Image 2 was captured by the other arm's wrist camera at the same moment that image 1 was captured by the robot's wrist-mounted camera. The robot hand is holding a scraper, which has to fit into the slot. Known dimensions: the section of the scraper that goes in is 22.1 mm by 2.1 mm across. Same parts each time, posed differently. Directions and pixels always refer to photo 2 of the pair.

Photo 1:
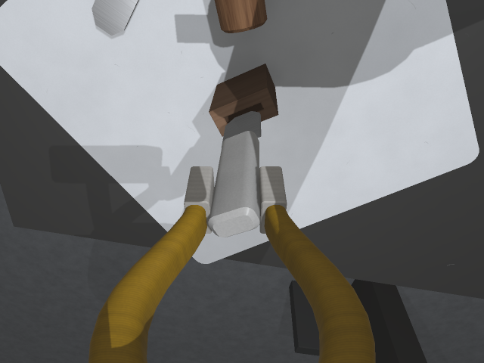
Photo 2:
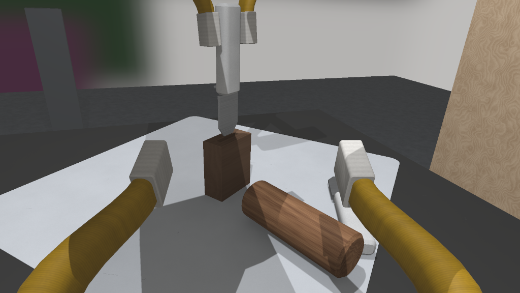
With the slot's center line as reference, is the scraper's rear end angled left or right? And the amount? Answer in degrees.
0°
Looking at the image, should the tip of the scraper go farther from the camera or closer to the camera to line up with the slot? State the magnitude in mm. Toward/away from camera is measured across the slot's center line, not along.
Farther, 0.1 mm
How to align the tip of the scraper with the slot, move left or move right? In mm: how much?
Left, 0.1 mm
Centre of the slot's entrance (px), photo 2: (228, 136)

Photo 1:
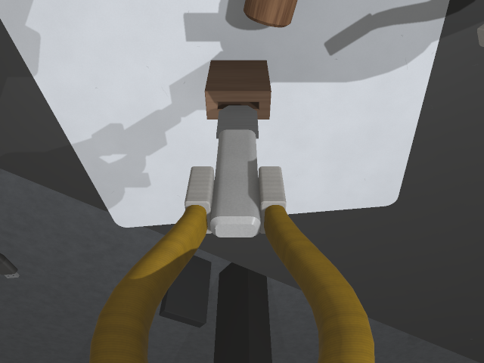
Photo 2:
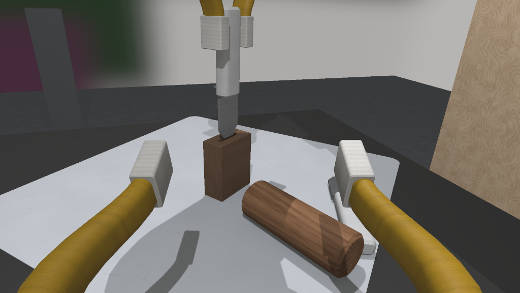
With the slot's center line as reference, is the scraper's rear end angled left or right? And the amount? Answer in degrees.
0°
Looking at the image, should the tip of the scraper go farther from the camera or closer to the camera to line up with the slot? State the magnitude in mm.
0.0 mm
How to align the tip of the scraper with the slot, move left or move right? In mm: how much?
0.0 mm
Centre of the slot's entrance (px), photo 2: (228, 136)

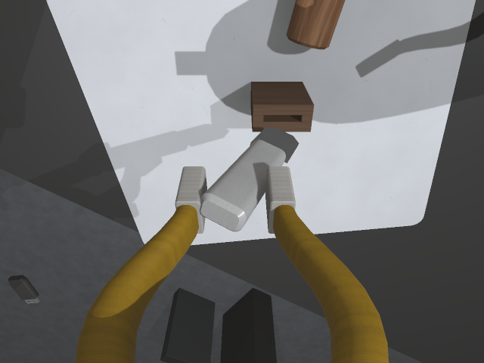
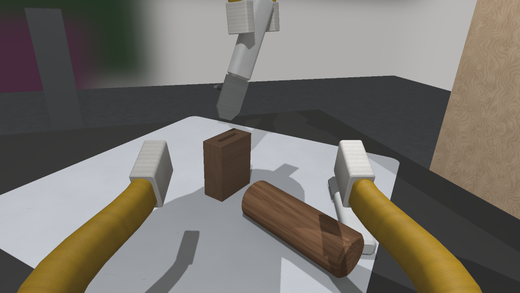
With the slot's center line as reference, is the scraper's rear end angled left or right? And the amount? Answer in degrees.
Right, 18°
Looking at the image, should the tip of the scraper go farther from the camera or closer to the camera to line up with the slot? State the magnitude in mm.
Closer, 1.8 mm
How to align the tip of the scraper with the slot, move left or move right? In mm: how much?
Right, 2.3 mm
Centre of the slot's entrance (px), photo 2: (228, 136)
